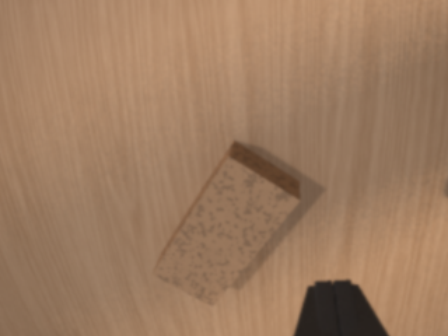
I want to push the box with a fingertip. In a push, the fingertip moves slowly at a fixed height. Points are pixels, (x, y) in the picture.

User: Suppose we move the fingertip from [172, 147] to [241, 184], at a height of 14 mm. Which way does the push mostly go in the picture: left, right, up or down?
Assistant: right

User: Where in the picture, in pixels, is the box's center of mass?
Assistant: [221, 230]

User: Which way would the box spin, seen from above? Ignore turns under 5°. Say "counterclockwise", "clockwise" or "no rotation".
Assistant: clockwise
